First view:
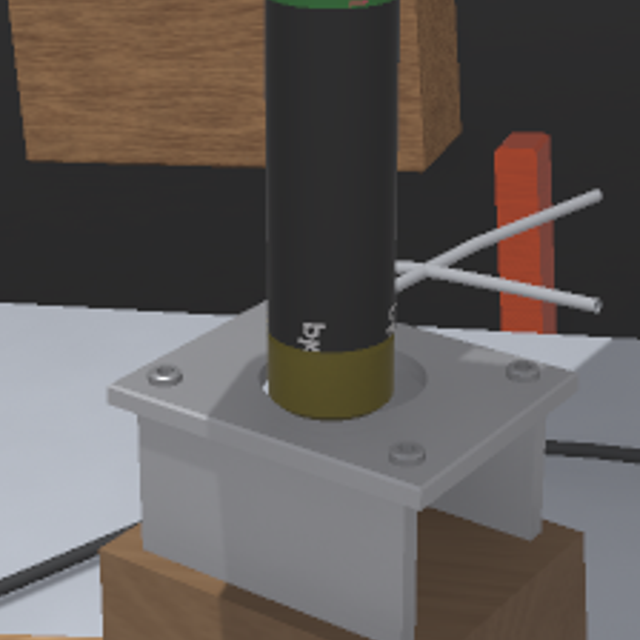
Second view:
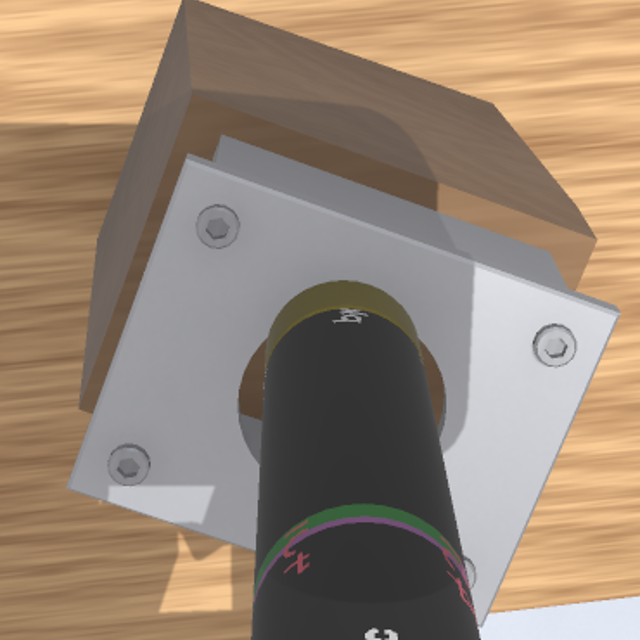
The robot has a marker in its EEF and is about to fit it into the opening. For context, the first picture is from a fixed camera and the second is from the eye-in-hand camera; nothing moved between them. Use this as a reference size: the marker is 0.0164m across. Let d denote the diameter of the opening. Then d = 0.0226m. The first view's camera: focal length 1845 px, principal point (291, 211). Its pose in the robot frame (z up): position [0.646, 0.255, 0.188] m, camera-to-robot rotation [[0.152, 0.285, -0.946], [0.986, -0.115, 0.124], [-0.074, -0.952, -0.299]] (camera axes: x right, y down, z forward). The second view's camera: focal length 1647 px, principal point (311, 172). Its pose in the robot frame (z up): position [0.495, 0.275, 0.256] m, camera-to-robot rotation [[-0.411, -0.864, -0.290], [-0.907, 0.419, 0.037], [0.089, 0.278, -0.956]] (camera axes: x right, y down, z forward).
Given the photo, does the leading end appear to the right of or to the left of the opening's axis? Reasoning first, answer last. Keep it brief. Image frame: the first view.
Leading end at (330, 396), opening at (343, 376)
Gap along the axis ≈ 0.1 mm
Pushed straight in, it lands at (330, 397)
Its miss has a component of 12.1 px left
Scale that way ≈ 7.59 px/mm
Offset = 12.1 / 7.59 = 1.6 mm
Answer: Left
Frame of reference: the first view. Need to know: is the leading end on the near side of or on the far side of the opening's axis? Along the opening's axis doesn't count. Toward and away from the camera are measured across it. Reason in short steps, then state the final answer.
The first view: leading end at (330, 396), opening at (343, 376)
The second view: leading end at (342, 350), opening at (342, 406)
Let g be the gap along the axis, d the offset away from the first view's camera, and s the offset to the right in the first view
s ≈ -1.6 mm
In the first view it looks -2.6 mm out along the axis: 0.9 g + 0.43 d = -2.6
In the second view it looks -5.9 mm out along the axis: 0.38 g + 0.91 d + 0.16 s = -5.9
Solving: g = 0.1 mm, d = -6.2 mm
Answer: Near side
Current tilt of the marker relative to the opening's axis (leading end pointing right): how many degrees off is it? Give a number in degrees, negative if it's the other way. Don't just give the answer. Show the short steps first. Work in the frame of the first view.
Leading end at (330, 396)
30 mm back along its center line: (331, 178)
If it were straight, that would be at (331, 178)
The difference has a component of 0.0 px left
At about 8.03 px/mm, that's 0.0 / 8.03 = 0.0 mm
Its tail end leans asin(0.0 / 30) = 0° that way
Answer: 0
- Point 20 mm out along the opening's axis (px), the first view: (343, 236)
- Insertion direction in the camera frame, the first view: [0.00, 0.94, 0.35]
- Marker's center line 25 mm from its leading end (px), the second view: (349, 446)
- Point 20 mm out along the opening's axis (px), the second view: (347, 487)
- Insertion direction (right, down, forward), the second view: [-0.01, -0.25, 0.97]
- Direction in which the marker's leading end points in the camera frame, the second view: [-0.01, -0.25, 0.97]
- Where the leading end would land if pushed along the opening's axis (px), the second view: (342, 349)
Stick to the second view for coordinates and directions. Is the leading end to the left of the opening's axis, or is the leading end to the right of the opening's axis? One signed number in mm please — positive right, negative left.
0.5
